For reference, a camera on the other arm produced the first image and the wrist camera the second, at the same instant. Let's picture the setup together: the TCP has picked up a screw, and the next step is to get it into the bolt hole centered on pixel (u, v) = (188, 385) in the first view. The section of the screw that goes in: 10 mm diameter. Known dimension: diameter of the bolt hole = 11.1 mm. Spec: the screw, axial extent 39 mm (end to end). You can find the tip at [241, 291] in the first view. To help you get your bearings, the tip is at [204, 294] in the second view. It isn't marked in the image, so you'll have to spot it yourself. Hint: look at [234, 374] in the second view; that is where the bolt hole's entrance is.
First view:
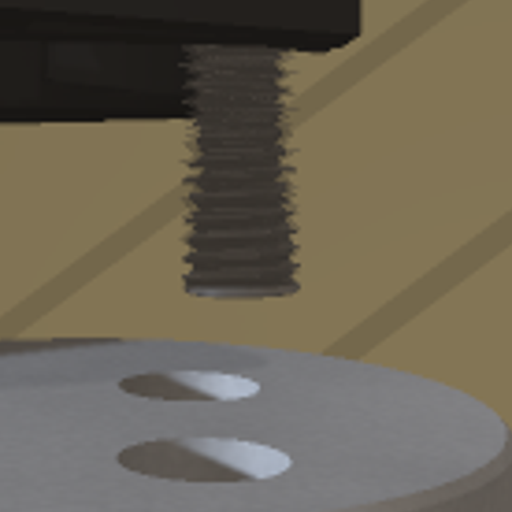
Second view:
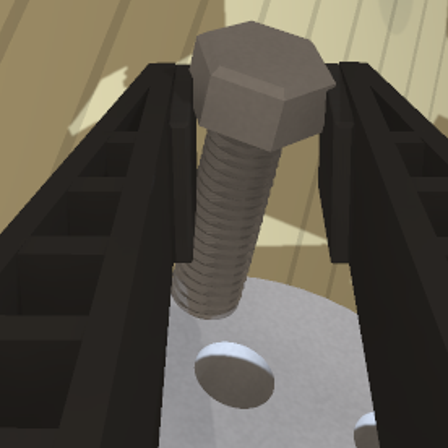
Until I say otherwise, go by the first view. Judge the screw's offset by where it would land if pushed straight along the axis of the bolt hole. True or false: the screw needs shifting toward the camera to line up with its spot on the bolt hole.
True
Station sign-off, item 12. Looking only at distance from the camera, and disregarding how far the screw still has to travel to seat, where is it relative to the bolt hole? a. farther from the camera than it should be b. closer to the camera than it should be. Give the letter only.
a
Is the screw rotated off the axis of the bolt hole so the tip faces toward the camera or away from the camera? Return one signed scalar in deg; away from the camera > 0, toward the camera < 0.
-1.8
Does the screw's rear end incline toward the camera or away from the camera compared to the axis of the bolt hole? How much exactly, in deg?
away, 1.8°
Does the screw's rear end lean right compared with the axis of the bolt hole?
no
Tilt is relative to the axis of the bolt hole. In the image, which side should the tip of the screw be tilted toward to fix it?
Left
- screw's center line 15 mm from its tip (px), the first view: [238, 109]
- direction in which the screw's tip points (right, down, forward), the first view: [0.02, 1.00, 0.03]
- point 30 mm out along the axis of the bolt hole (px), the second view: [294, 196]
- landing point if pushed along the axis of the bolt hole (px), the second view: [194, 328]
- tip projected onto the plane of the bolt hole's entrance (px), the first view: [240, 367]
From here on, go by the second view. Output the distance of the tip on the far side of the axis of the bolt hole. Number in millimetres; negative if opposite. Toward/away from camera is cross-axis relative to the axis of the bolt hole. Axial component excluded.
5
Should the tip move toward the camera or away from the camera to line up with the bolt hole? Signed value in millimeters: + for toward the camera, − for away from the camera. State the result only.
5
